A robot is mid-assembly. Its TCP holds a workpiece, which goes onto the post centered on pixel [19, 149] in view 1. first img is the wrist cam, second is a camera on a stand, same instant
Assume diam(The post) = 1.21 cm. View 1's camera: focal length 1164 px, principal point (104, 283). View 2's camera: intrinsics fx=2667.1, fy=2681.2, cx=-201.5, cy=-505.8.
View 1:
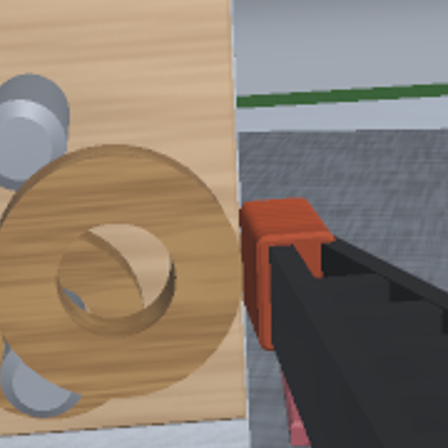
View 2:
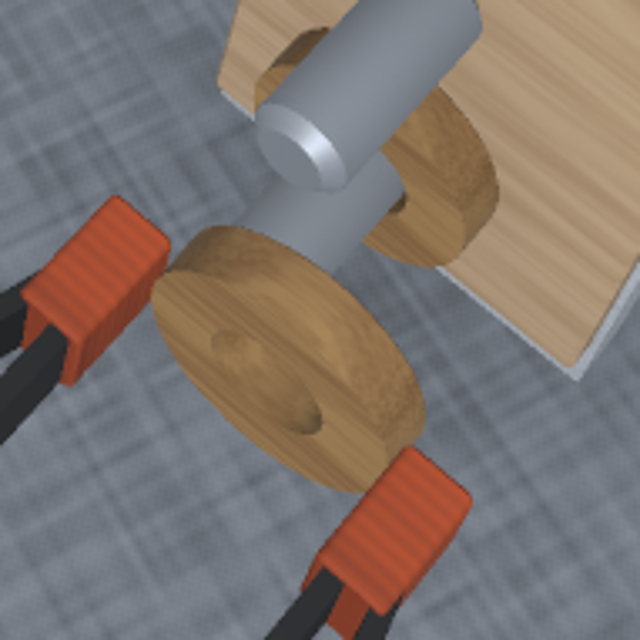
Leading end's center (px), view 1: (113, 263)
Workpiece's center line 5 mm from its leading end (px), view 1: (115, 275)
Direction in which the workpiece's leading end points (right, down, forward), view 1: [-0.04, -0.31, 0.95]
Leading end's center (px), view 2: (306, 333)
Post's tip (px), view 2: (289, 160)
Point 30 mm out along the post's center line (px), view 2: (109, 355)
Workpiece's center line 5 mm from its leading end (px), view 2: (278, 366)
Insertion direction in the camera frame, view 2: [0.70, -0.54, 0.47]
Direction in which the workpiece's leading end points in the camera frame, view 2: [0.68, -0.56, 0.48]
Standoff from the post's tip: 7.8 mm
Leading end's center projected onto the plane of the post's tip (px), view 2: (349, 283)
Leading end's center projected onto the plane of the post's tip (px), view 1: (112, 246)
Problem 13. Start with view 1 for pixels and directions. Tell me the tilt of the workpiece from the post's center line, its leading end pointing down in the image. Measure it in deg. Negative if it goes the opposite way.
0
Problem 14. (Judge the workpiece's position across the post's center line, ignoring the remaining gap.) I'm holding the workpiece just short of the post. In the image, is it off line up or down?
down
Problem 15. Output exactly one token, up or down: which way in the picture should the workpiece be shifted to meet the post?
up
